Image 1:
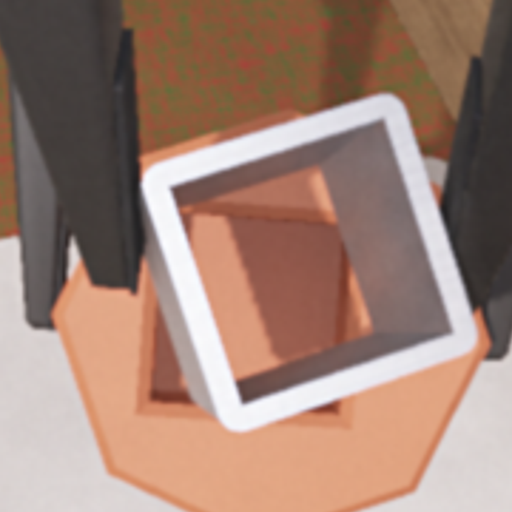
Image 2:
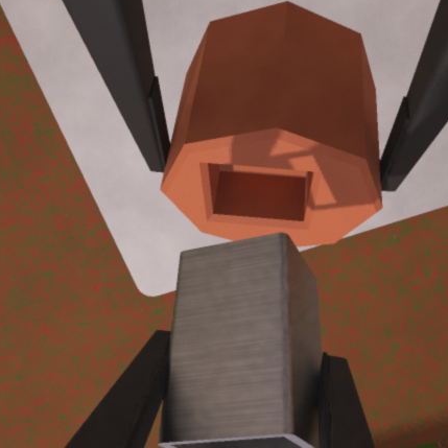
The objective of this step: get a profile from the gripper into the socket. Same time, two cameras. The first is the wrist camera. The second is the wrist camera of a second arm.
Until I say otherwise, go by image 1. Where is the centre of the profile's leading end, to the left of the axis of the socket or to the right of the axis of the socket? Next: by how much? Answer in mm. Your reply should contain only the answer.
0.5 mm right
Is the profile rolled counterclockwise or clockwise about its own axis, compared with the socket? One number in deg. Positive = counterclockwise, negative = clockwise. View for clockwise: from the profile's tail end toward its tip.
22
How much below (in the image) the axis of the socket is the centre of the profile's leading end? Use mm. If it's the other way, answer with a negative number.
-6.8
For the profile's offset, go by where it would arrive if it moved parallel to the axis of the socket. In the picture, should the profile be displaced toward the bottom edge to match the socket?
Yes
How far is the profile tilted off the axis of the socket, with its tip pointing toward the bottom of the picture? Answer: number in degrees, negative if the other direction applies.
4
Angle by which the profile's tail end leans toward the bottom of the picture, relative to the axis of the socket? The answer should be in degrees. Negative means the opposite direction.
-4
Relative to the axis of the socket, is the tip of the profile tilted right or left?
left
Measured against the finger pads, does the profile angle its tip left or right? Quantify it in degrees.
8° left
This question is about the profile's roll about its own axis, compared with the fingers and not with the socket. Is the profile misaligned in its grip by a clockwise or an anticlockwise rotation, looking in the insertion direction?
Anticlockwise
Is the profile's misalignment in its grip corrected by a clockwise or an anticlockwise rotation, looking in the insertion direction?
Clockwise
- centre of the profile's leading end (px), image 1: (262,276)
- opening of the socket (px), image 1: (252,314)
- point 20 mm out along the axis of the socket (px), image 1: (257,321)
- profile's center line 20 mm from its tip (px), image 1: (282,270)
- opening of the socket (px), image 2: (259,199)
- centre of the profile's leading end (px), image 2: (251,268)
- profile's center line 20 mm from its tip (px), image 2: (250,339)
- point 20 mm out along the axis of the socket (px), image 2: (253,257)
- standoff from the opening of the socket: 26.3 mm
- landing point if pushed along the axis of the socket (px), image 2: (259,187)
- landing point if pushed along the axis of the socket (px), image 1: (255,271)
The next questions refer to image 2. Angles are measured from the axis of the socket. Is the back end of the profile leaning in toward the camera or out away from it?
toward
